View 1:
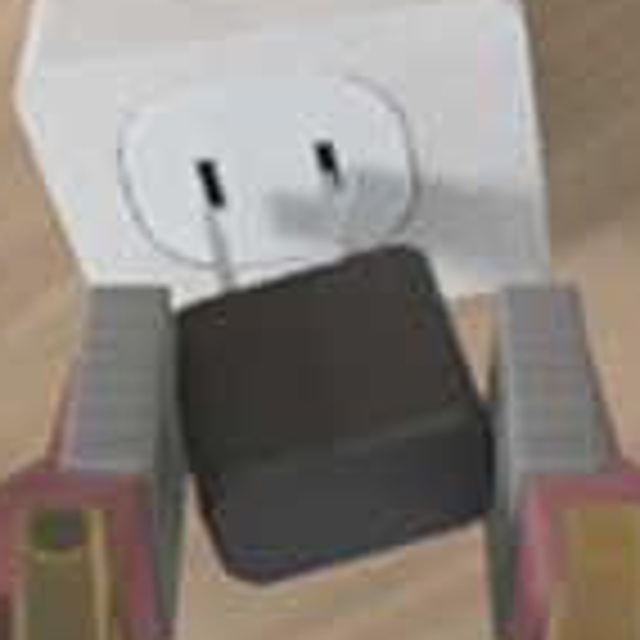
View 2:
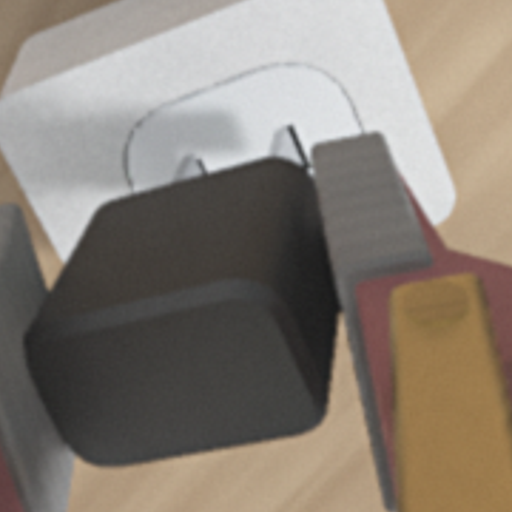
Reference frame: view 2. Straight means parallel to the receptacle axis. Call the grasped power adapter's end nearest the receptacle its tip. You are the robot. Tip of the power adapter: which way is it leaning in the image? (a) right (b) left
a
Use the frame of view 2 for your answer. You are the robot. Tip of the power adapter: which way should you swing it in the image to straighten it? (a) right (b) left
b
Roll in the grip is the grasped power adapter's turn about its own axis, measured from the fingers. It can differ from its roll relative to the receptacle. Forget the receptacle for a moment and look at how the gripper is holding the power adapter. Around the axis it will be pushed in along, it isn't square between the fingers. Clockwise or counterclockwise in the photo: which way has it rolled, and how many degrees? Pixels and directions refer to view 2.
counterclockwise, 10.9 degrees
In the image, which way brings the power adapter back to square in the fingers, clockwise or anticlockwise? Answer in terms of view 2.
clockwise
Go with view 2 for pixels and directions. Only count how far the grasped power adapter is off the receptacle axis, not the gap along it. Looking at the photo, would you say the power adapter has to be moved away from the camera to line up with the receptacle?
Yes
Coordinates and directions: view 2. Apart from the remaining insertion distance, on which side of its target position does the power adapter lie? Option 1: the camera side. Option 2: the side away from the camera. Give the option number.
1
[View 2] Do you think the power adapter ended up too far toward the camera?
Yes
